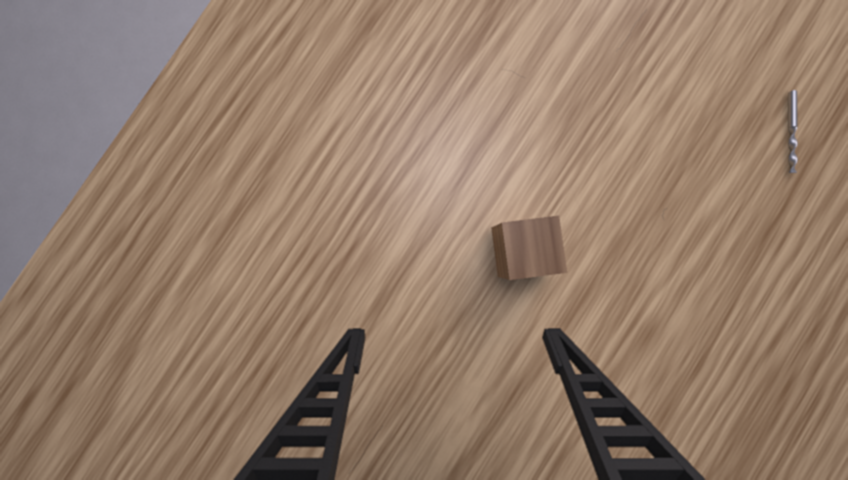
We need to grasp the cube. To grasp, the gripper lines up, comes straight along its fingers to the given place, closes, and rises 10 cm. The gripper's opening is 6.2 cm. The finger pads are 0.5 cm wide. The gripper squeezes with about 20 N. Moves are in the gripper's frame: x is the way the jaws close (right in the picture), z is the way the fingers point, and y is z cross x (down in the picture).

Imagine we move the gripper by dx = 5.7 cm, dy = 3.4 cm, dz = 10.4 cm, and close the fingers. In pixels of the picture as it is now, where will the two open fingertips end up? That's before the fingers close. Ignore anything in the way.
(480, 249) and (576, 248)

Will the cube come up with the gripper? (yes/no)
yes
